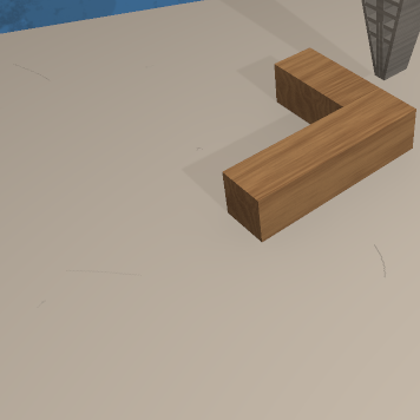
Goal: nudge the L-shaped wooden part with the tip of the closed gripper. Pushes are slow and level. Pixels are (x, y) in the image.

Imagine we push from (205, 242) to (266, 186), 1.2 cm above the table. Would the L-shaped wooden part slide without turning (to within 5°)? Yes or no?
Yes
